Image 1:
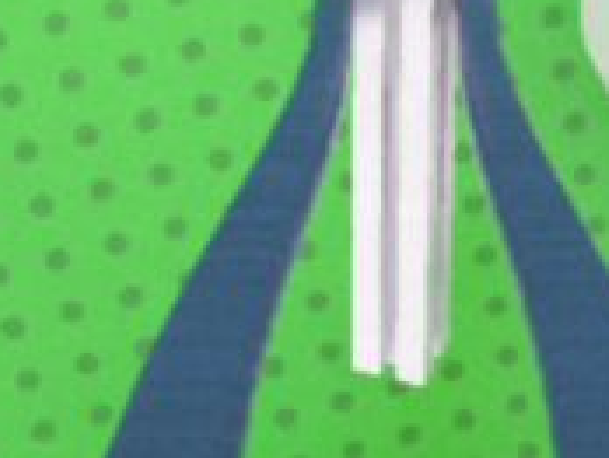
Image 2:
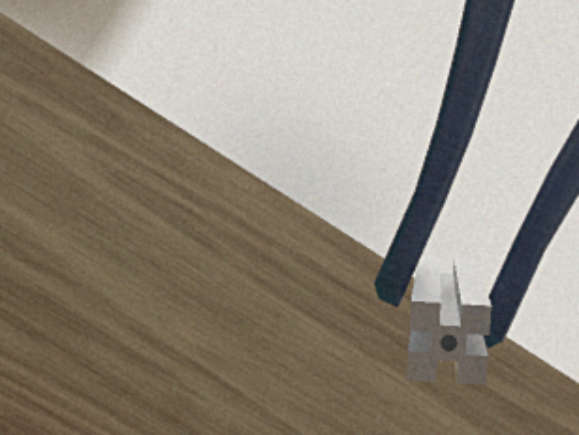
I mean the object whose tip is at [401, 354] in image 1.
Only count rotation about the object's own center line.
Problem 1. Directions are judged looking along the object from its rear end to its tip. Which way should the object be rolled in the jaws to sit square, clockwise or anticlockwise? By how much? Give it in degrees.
Anticlockwise, 20.6°
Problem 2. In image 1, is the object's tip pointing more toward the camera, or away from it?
Away
